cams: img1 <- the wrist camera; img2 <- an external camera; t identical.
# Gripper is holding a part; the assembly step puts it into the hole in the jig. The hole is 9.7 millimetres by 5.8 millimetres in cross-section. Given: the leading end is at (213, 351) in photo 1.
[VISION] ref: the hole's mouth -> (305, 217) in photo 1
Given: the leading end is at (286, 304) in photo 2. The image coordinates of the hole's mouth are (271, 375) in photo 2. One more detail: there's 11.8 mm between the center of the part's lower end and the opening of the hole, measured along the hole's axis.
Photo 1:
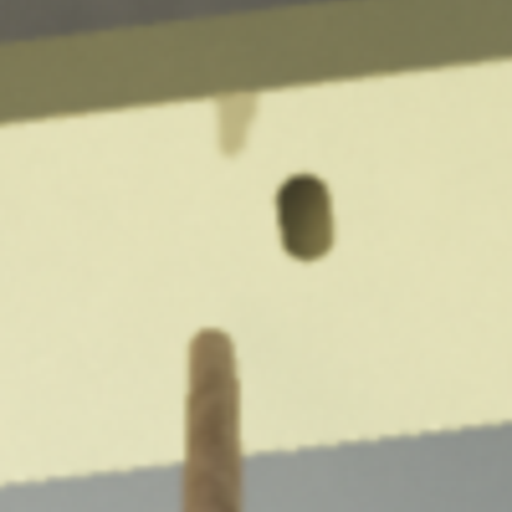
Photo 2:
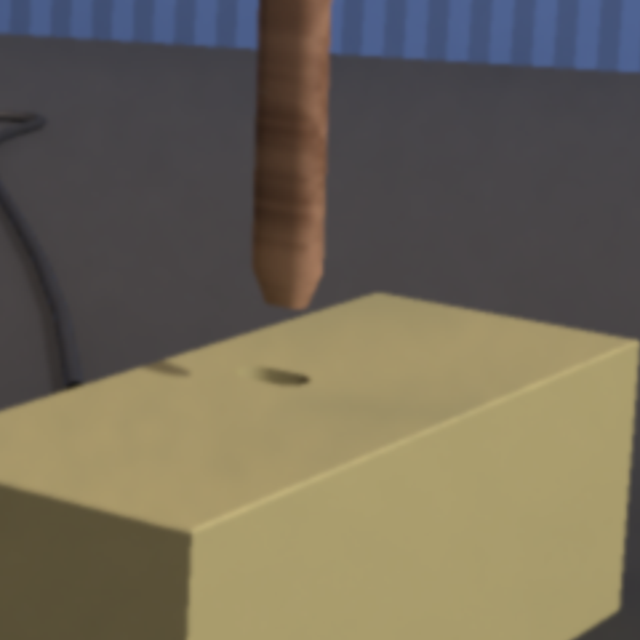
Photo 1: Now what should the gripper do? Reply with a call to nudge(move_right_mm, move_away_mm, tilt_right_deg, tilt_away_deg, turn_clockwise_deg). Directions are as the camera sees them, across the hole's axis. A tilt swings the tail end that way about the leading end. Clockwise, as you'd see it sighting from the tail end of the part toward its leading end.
nudge(11.3, -7.7, 2, 0, -1)
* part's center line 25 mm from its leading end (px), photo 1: (213, 470)
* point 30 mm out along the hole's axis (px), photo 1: (335, 331)
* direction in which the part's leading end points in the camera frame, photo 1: [0.03, -0.27, 0.96]
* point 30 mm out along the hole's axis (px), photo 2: (284, 123)
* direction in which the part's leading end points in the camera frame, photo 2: [-0.02, 0.98, 0.21]
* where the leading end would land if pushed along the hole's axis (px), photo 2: (280, 407)
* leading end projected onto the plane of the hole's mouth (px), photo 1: (209, 306)
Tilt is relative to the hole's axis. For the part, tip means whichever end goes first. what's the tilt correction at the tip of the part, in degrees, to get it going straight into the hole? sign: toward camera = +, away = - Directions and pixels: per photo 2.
+2°
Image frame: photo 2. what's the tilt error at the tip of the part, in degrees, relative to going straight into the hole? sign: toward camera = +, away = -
-2°
